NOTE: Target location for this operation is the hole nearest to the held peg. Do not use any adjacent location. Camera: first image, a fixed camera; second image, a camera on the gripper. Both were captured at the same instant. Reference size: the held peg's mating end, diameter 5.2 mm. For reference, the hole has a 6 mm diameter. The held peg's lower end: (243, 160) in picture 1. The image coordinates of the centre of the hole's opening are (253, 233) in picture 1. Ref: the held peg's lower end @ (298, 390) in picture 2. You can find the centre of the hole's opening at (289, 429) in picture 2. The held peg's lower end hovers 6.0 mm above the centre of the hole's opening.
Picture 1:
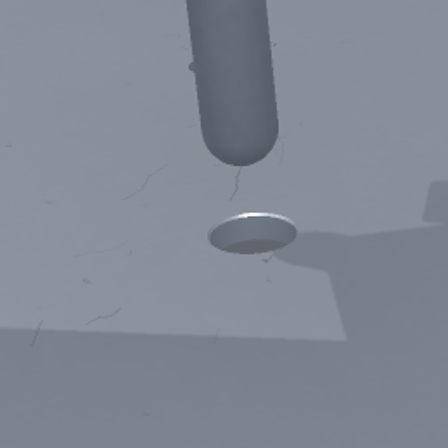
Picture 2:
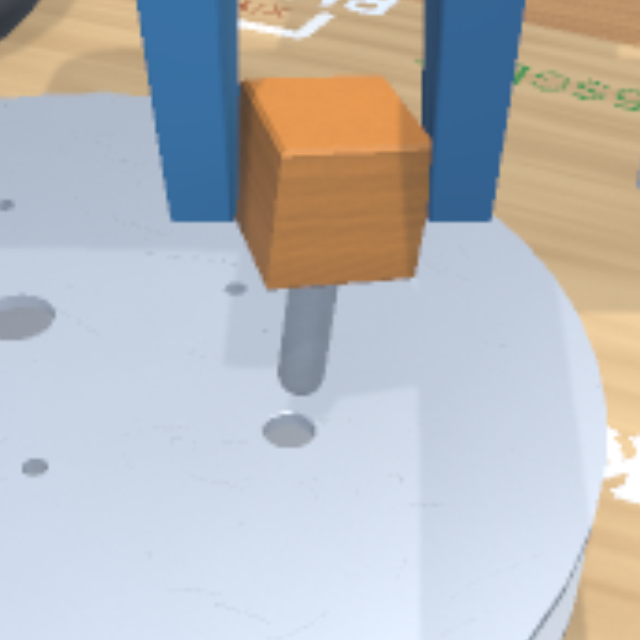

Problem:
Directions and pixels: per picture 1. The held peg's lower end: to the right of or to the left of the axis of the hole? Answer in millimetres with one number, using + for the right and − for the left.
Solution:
-0.2
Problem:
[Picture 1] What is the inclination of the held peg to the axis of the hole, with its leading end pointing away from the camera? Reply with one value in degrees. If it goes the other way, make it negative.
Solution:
5
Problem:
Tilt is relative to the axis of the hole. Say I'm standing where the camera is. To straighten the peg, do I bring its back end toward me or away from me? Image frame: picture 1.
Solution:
Away
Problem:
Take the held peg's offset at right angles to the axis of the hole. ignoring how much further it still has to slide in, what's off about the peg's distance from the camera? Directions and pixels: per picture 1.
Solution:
it's too close
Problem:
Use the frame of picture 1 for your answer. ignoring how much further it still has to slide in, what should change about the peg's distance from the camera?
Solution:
make it farther
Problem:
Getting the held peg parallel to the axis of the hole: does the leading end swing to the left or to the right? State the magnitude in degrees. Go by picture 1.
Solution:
1° left
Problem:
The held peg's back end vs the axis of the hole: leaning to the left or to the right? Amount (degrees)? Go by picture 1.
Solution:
1° left
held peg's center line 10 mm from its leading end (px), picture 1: (229, 28)
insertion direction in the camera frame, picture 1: [0.05, 0.83, 0.55]
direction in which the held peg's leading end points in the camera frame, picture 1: [0.07, 0.78, 0.63]
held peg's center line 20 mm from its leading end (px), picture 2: (319, 240)
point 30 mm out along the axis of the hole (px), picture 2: (291, 205)
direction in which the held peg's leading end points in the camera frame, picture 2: [-0.12, 0.84, 0.52]
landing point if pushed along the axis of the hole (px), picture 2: (298, 430)
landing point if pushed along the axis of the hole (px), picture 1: (250, 239)
